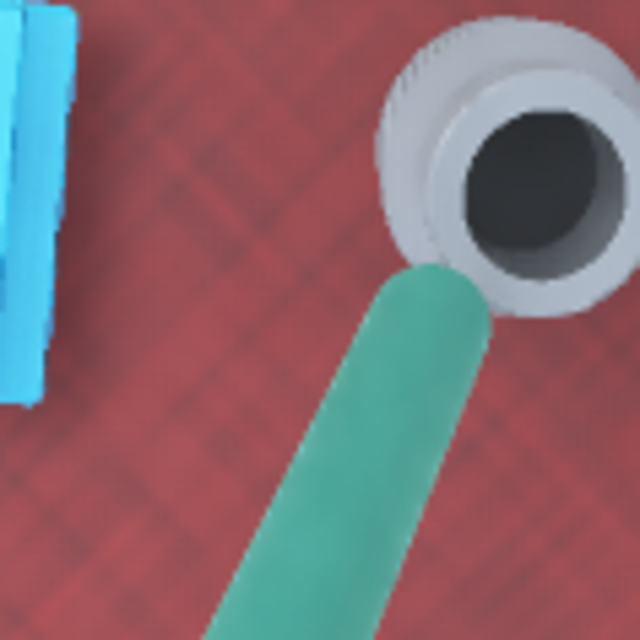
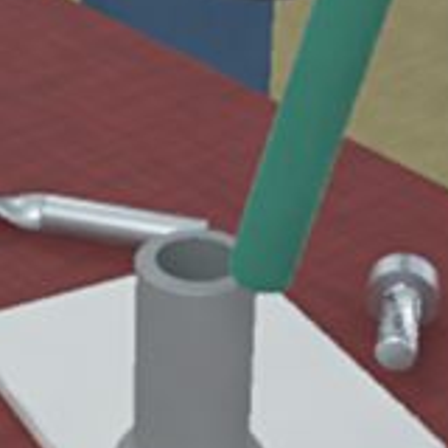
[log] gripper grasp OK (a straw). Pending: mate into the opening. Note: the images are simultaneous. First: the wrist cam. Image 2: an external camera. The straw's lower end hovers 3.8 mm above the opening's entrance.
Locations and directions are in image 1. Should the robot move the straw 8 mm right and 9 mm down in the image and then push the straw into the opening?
Not yet. That move goes the wrong way. Tilt the straw's tail end 9° right and 12° up in the image, pivoting on its tip. Shift the straw 8 mm right and 9 mm up in the image. Then push it straight in.
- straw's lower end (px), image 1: (429, 325)
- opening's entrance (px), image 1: (544, 196)
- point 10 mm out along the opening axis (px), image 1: (552, 204)
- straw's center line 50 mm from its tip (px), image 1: (317, 577)
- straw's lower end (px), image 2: (260, 271)
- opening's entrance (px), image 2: (197, 259)
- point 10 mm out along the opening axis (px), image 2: (199, 199)
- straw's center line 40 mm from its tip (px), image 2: (337, 44)
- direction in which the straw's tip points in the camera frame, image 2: [-0.20, 0.81, 0.55]
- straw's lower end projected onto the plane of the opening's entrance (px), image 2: (258, 294)
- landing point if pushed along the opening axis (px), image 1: (428, 321)
